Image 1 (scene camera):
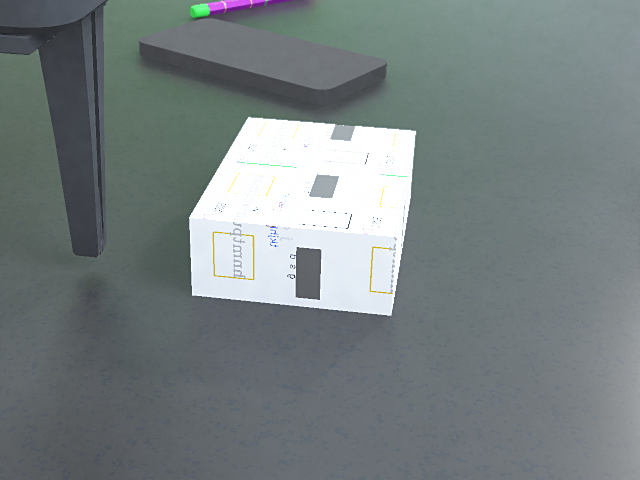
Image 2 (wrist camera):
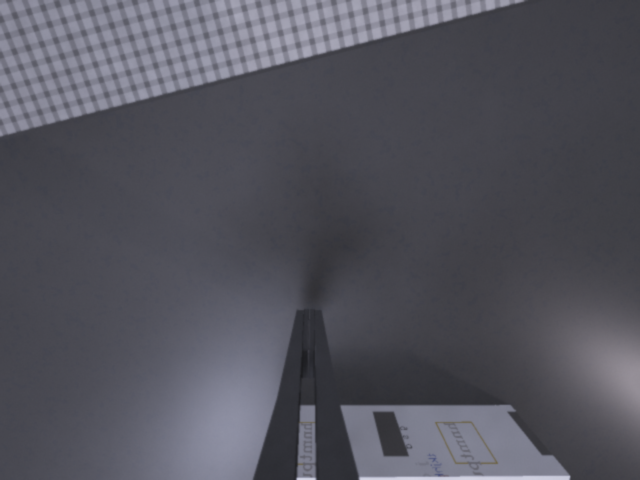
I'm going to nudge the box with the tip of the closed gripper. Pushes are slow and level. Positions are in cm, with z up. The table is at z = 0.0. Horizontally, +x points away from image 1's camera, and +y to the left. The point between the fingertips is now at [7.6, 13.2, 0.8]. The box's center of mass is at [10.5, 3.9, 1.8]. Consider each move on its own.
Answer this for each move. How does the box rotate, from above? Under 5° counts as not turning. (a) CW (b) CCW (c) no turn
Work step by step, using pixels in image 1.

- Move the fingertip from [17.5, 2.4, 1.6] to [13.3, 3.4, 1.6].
Center of mass: [312, 206]
Path: [342, 149] to [323, 183]
Looking along the push, its line passes 0.1 cm right of the center of mass.
That leaves almost no lever to turn it.
Answer: c

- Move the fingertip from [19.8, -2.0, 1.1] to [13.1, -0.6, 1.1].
Center of mass: [312, 206]
Path: [424, 142] to [409, 196]
Looking along the push, its line passes 3.9 cm left of the center of mass.
Pushing on the left turns it clockwise.
Answer: a

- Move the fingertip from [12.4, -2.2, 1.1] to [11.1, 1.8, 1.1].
Center of mass: [312, 206]
Path: [444, 205] to [359, 215]
The line of the push goes through the center of mass.
That leaves almost no lever to turn it.
Answer: c
